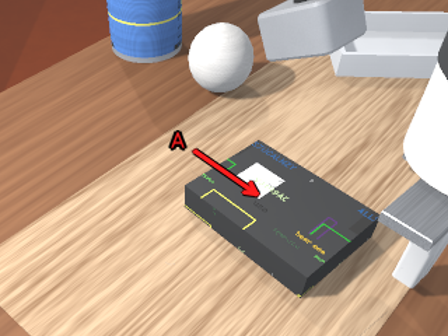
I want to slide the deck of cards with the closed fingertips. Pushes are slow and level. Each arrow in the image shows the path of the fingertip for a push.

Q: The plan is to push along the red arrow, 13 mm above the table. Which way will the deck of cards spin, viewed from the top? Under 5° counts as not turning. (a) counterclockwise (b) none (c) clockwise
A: b
